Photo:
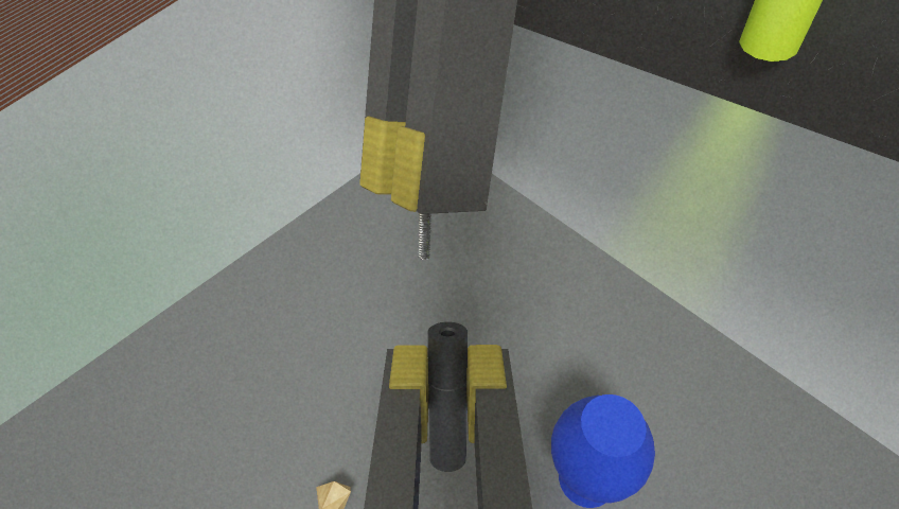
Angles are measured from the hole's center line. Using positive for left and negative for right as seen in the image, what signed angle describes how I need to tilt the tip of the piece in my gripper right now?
-2°

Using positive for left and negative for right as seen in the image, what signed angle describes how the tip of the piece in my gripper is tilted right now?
2°

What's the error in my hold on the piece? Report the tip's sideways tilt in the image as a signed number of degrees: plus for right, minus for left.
-2°

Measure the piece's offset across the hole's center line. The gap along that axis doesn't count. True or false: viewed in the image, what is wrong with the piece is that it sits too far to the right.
False

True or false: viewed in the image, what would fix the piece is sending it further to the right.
True

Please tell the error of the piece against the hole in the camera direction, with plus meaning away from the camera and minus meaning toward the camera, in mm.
-4 mm

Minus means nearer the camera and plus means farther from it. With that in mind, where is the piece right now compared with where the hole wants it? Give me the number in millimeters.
-4 mm

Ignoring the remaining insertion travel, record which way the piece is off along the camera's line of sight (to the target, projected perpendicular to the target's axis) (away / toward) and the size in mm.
Toward, 4 mm
